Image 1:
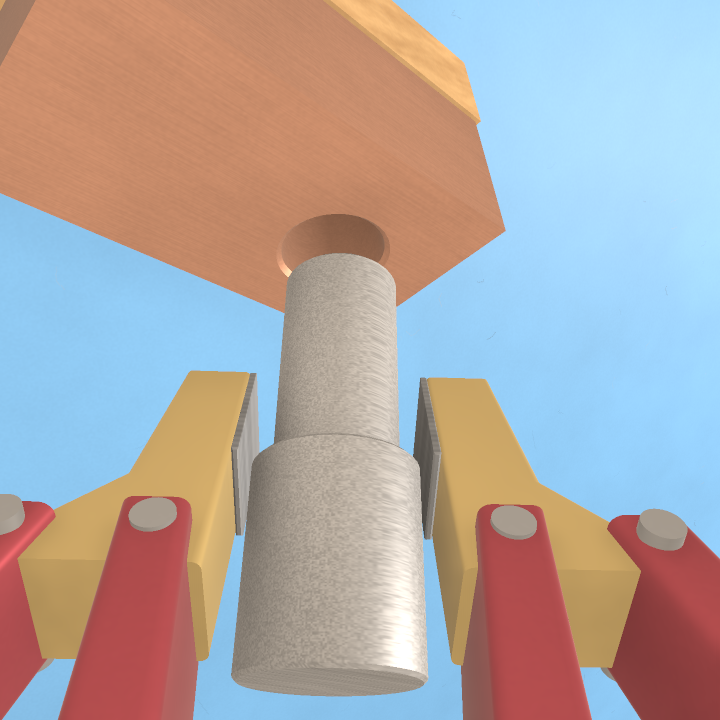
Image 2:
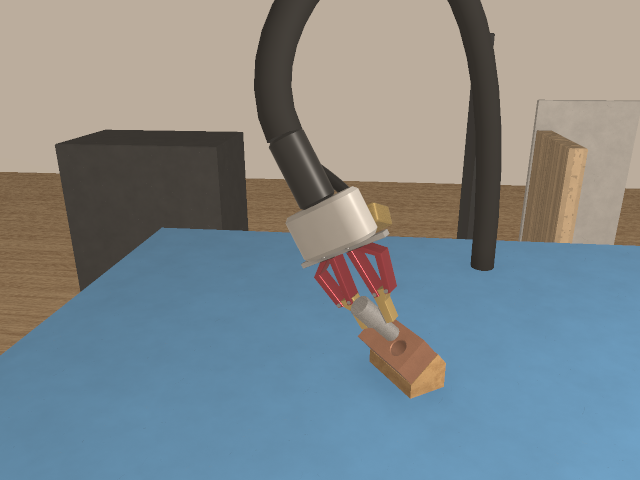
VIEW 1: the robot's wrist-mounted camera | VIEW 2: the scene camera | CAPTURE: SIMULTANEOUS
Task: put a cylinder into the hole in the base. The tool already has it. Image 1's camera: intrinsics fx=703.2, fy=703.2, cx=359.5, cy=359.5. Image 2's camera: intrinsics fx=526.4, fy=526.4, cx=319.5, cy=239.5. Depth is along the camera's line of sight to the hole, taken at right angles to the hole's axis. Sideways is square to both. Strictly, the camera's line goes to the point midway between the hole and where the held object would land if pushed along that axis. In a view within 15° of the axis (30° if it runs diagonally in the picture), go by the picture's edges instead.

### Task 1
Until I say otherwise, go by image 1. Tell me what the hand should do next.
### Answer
Tilt the cylinder's rear end 6° right, pivoting on its tip. Shift the cylinder 0.8 mm left and 8.5 mm to the far side. Then slide it straight in.
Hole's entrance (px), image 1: [333, 254]
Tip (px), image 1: [341, 284]
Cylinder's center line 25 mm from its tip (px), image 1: [337, 415]
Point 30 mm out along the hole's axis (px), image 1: [347, 391]
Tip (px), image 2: [393, 334]
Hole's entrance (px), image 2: [398, 347]
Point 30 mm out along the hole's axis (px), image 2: [384, 333]
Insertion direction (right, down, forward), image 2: [0.57, 0.62, 0.54]
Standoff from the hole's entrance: 14.0 mm
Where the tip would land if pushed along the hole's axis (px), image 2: [399, 340]
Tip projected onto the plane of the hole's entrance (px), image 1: [334, 222]
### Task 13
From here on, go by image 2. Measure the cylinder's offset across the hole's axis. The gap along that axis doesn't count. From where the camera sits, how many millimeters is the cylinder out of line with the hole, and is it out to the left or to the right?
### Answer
6.0 mm, to the right
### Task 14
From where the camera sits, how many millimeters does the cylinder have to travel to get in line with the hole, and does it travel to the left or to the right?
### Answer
6.0 mm, to the left
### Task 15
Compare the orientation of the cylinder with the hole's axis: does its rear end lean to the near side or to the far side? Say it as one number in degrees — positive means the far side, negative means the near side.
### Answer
4
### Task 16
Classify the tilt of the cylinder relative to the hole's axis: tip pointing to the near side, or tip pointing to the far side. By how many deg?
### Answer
Near side, 4°
